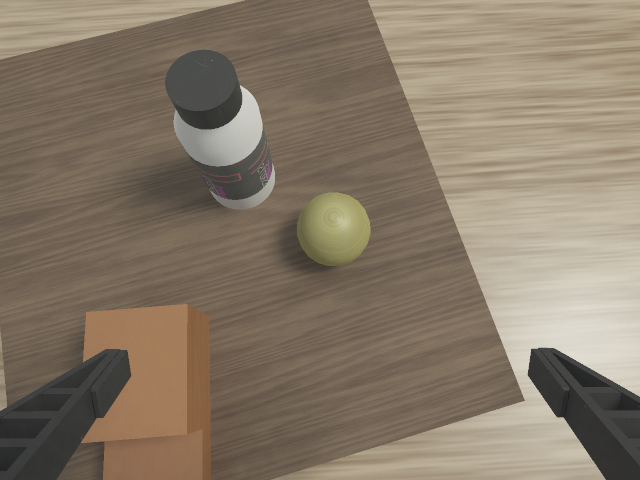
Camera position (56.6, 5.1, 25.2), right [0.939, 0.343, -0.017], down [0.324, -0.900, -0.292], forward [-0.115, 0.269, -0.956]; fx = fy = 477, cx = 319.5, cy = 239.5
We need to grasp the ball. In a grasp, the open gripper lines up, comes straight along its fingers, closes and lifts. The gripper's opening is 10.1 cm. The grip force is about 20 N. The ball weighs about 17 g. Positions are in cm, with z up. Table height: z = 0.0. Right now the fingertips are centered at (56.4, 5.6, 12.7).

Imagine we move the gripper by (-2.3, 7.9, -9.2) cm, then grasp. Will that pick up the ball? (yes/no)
no

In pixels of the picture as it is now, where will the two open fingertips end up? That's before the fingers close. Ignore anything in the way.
(235, 198) and (442, 196)

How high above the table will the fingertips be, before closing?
3.5 cm

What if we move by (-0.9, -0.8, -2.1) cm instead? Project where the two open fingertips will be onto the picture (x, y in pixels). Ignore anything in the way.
(118, 382) and (463, 381)

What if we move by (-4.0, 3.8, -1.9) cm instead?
(94, 208) and (408, 206)

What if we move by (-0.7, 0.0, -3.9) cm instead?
(158, 360) and (460, 359)

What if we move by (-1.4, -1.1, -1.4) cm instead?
(87, 384) and (449, 383)

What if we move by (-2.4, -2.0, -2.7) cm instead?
(65, 403) and (398, 402)

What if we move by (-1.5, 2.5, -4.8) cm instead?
(174, 289) and (449, 287)

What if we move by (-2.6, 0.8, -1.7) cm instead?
(87, 309) and (425, 308)
